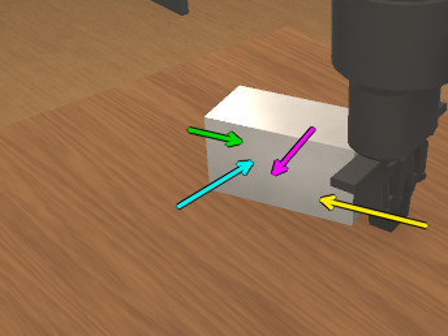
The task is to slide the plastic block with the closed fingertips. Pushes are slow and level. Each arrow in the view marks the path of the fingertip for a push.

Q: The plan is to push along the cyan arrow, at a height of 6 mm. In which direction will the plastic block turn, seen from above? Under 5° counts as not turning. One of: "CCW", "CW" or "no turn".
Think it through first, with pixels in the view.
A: The push goes from [178, 206] to [250, 163].
In the view, it goes mostly right.
The center of mass is at [293, 152]. Projected to the push's height, it's at [294, 180].
The push's line passes above the center of mass.
Pushing right, above the center of mass, turns it clockwise.
Answer: CW
